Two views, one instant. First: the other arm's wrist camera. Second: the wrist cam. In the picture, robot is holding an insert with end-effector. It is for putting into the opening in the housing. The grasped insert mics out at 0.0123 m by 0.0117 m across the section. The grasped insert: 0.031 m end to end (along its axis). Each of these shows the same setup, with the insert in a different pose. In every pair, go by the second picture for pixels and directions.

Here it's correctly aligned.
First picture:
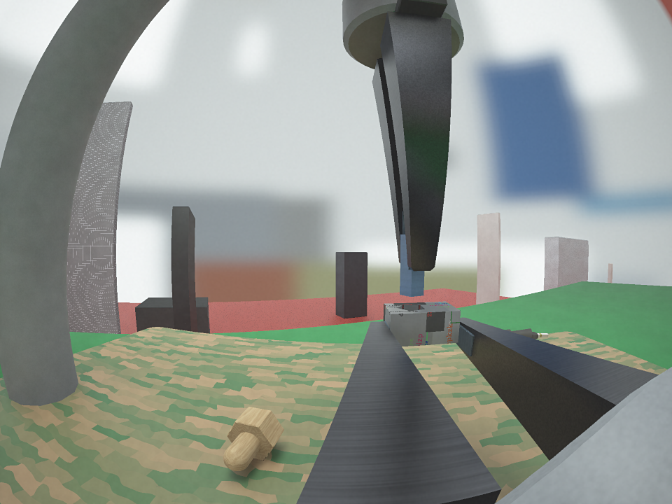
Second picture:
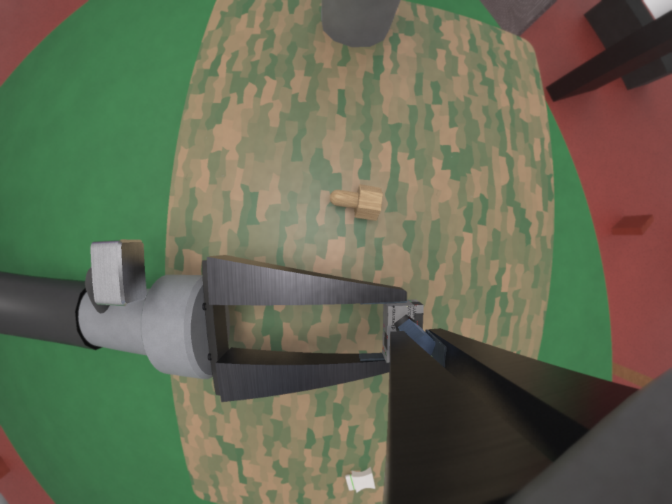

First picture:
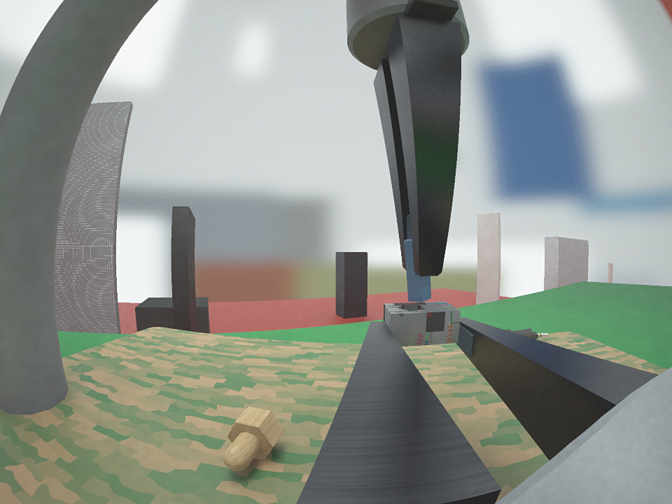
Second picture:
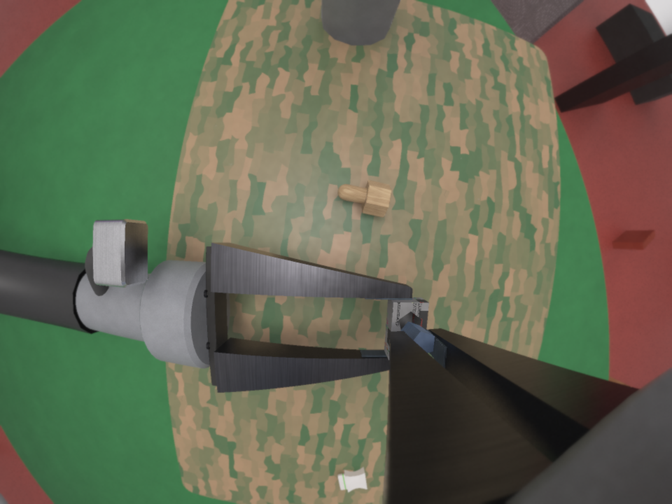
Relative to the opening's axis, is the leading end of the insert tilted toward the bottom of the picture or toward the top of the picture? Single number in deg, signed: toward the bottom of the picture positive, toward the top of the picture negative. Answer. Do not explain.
6
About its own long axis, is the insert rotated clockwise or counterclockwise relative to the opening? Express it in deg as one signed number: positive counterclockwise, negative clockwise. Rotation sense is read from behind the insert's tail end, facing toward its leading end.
17
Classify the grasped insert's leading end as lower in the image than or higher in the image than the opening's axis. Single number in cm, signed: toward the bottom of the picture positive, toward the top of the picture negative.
0.4
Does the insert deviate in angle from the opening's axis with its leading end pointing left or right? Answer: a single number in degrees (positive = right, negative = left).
3
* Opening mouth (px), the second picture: (409, 323)
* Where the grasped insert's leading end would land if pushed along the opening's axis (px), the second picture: (408, 329)
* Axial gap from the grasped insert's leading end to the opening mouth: 0.5 cm
